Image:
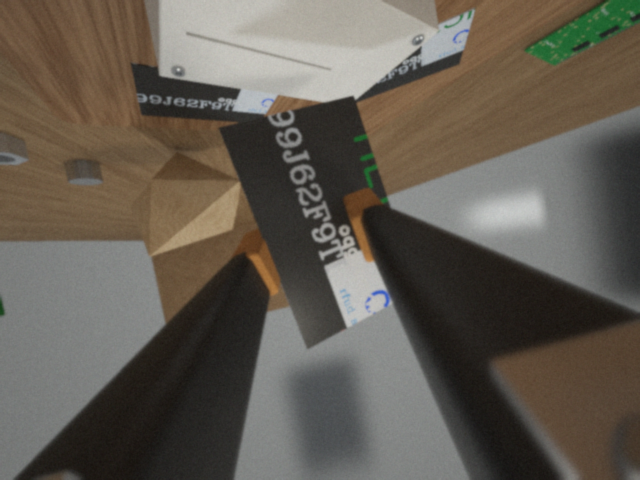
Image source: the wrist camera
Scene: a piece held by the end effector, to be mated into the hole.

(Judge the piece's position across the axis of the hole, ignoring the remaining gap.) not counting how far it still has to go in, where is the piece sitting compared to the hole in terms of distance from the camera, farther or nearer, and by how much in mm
farther, 2.2 mm

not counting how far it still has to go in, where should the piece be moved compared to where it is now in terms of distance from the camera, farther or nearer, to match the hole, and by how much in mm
nearer, 2.2 mm

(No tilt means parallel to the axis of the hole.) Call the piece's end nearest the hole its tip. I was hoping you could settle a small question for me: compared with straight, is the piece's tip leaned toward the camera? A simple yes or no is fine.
Yes

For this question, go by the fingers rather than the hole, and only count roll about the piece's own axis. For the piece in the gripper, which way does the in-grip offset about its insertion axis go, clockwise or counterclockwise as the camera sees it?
clockwise

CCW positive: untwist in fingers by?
+23°

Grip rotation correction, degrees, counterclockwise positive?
+23°

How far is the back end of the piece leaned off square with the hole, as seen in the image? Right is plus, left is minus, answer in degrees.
10°

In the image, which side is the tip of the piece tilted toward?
Left

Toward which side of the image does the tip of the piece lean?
Left

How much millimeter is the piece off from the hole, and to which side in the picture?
3.6 mm to the right

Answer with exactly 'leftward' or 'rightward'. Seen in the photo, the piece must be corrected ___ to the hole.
leftward

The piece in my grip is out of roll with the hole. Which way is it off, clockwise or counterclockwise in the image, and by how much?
Counterclockwise, by 16°.

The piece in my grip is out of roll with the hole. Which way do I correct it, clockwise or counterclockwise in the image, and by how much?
Clockwise, by 16°.

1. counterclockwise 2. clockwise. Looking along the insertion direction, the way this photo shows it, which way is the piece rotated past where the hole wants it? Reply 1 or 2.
1
